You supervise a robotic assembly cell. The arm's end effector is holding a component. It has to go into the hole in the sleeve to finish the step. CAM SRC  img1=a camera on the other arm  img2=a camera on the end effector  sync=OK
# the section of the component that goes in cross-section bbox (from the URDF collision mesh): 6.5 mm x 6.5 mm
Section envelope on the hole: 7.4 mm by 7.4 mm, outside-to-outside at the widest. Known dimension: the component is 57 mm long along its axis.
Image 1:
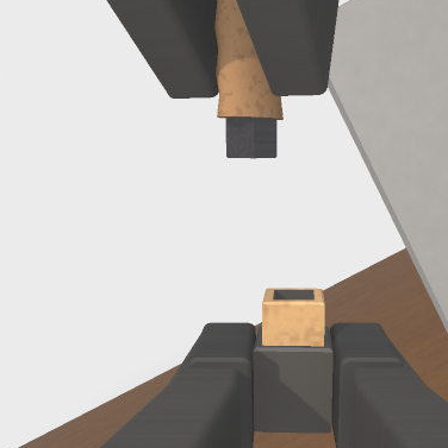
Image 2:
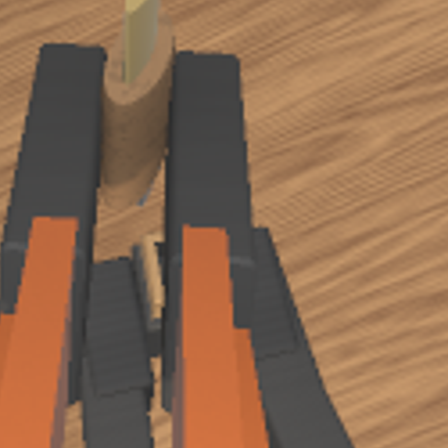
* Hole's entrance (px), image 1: [293, 294]
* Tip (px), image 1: [251, 158]
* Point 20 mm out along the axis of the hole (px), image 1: [294, 182]
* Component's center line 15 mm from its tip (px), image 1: [250, 69]
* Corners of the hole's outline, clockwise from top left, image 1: [274, 289], [313, 290], [314, 300], [272, 299]
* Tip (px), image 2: [132, 179]
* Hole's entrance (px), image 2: [180, 261]
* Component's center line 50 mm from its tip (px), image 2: [142, 13]
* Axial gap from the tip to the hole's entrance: 24.1 mm
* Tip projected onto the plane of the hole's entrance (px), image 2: [129, 239]
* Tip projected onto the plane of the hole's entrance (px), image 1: [253, 288]

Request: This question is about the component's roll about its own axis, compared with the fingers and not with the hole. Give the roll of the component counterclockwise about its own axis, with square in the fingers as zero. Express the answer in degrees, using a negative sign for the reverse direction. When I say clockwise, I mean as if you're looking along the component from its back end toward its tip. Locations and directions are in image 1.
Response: -22.0

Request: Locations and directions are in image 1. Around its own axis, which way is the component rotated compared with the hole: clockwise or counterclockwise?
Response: Clockwise

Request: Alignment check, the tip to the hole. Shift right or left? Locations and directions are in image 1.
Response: Right

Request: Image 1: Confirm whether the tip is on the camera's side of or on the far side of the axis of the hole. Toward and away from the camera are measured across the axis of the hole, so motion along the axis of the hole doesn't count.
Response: Far side

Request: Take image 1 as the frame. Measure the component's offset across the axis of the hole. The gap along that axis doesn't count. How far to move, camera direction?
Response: 5.3 mm toward the camera.

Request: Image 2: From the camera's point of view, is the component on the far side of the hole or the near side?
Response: The far side

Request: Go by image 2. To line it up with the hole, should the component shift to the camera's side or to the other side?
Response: the camera's side

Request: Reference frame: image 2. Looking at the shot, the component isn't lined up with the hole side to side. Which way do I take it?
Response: Right

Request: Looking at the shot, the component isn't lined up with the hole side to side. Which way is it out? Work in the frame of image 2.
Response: Left
